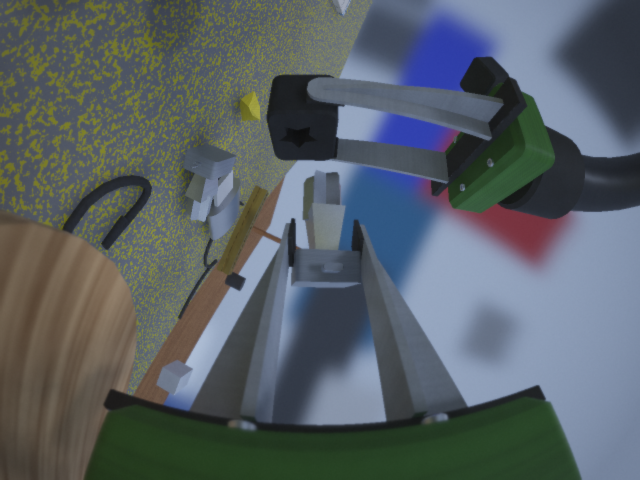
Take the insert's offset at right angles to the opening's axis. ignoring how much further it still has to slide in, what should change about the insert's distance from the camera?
make it closer
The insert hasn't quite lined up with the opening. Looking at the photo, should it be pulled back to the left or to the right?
It should be pulled back to the left.
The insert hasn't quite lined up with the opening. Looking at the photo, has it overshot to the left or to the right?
It has overshot to the right.
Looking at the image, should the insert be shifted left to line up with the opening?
Yes
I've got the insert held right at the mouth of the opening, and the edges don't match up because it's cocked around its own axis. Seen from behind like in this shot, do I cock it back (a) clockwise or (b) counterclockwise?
b
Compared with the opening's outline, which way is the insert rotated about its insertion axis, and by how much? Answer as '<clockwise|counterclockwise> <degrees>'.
clockwise 9
